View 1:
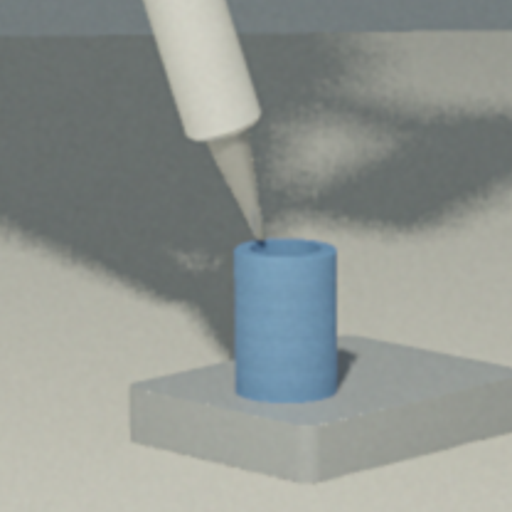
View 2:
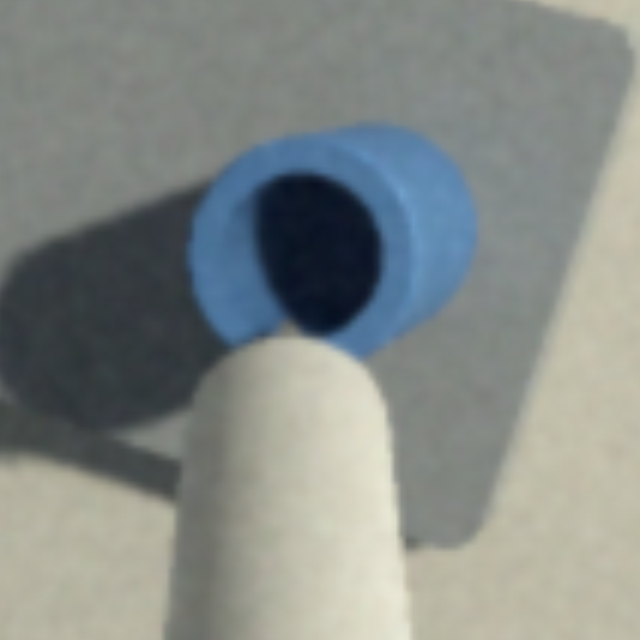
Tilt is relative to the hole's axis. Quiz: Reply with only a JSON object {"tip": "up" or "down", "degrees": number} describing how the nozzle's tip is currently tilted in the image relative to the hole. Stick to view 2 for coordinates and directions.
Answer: {"tip": "up", "degrees": 11}
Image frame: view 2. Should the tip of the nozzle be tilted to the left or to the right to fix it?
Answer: The tip should be tilted to the right.
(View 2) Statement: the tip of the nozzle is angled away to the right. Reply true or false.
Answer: false
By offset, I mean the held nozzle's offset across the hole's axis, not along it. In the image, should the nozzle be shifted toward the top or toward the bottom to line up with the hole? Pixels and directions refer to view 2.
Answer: Toward the top
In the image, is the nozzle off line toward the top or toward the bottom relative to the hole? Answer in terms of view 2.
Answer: Toward the bottom
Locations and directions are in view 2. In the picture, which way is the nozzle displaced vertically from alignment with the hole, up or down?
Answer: Down
